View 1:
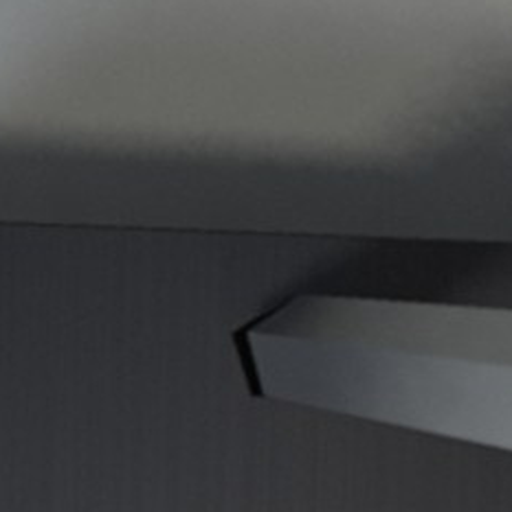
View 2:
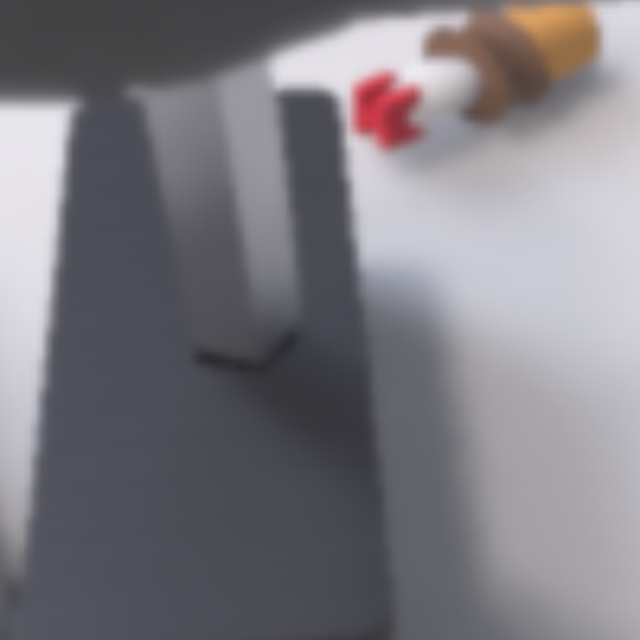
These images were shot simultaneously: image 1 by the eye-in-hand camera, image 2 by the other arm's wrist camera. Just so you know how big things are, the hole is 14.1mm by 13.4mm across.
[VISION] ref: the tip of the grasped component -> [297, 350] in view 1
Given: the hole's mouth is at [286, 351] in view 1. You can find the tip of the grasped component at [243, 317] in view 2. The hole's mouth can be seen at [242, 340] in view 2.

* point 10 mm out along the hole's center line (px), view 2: [236, 276]
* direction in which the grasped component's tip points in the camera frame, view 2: [-0.06, 0.46, 0.89]
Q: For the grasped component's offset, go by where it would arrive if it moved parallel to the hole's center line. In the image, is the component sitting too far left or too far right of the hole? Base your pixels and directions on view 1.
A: Right
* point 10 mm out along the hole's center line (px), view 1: [283, 355]
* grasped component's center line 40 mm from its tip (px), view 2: [214, 144]
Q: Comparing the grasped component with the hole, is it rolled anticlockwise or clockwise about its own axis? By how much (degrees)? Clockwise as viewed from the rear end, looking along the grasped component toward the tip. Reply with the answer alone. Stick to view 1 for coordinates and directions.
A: clockwise, 1°
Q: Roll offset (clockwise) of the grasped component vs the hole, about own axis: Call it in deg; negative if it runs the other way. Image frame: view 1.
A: 1
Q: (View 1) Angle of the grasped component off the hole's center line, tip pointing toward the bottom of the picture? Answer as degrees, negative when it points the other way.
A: -2
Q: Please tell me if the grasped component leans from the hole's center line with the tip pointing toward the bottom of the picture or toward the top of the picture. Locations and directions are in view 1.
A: up
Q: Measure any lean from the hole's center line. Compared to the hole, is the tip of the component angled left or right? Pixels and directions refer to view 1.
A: Left.
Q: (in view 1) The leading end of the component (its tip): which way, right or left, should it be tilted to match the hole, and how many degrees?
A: Right, 26°
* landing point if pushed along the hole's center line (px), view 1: [299, 348]
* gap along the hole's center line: 5 mm
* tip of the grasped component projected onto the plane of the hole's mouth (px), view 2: [246, 347]
